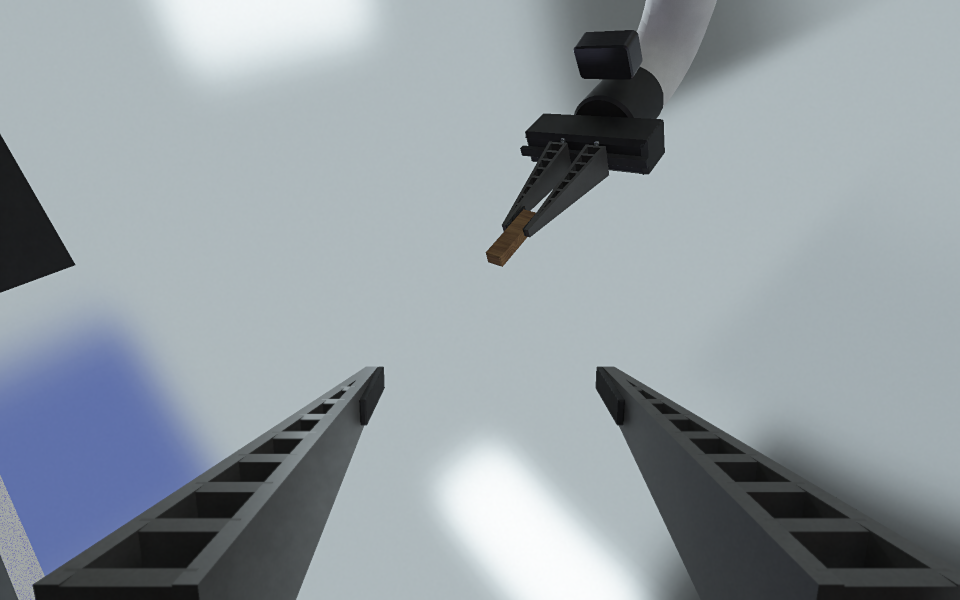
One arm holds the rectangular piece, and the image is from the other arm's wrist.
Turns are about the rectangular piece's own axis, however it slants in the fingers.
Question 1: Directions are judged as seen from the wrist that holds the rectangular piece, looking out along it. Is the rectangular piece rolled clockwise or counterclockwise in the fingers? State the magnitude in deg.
5 degrees counterclockwise

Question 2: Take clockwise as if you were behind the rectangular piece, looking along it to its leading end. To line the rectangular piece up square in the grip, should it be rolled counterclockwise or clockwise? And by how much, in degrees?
5 degrees clockwise
